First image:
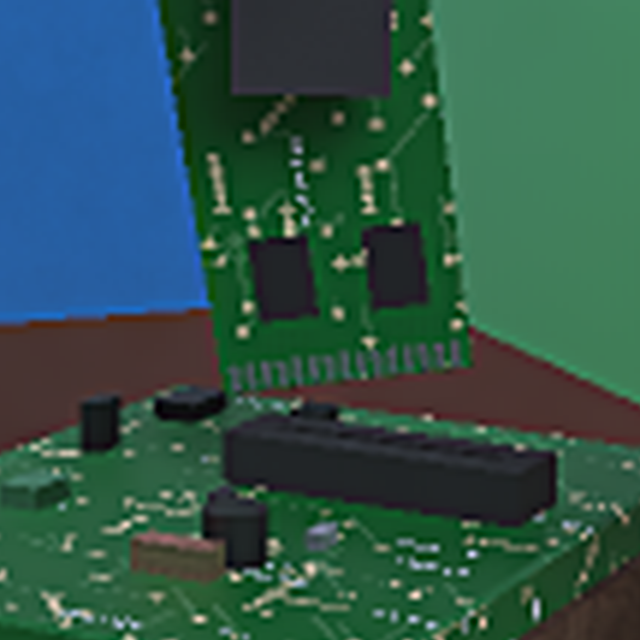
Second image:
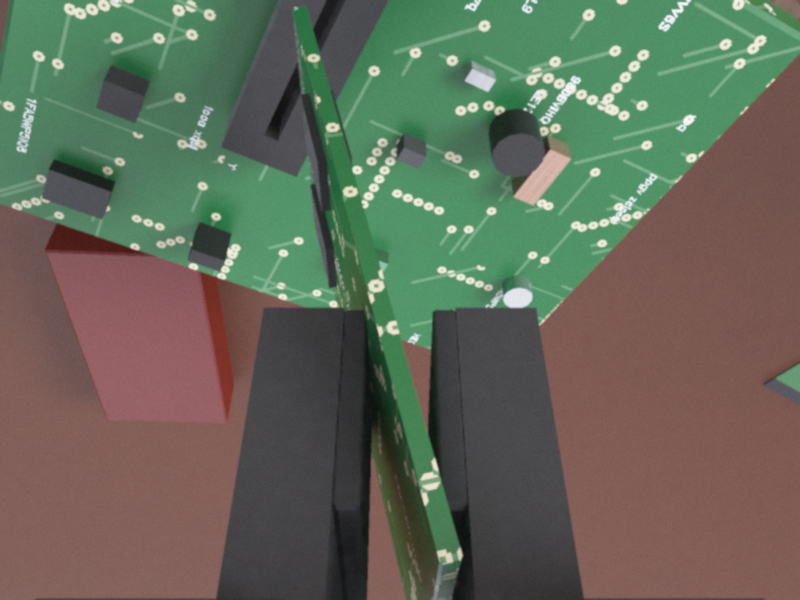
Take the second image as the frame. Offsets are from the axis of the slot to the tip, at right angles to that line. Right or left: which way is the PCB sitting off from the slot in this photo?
right
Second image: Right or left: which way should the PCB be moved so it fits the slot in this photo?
left
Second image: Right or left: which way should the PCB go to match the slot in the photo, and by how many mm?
Left, 0.7 mm
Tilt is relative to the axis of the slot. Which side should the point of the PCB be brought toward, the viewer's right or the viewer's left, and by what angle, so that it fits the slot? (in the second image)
The viewer's right, 15°
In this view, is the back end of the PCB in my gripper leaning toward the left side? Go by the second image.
No
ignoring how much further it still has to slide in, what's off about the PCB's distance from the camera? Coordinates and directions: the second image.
it's too far
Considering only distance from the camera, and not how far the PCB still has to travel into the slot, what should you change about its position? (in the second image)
Move it closer to the camera
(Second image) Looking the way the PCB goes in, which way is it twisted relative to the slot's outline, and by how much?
Counterclockwise, 27°
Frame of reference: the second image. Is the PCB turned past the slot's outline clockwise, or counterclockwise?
counterclockwise
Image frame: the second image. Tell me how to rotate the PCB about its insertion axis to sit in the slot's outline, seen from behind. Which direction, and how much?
Clockwise, 27 degrees
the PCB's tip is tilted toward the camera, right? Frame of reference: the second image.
yes
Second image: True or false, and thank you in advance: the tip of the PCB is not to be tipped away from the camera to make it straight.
False
